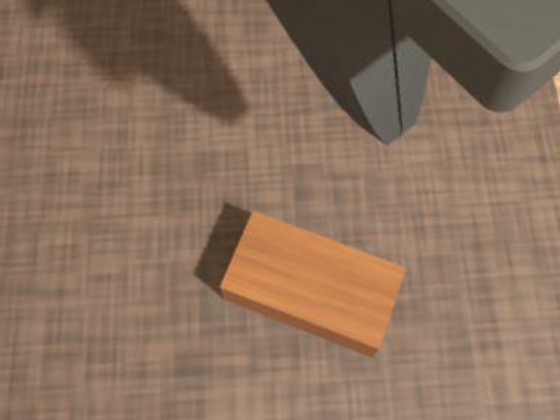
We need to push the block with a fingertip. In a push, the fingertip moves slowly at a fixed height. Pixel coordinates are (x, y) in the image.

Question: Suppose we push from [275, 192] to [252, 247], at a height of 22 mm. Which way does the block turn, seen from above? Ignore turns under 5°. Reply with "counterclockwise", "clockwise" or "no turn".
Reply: counterclockwise
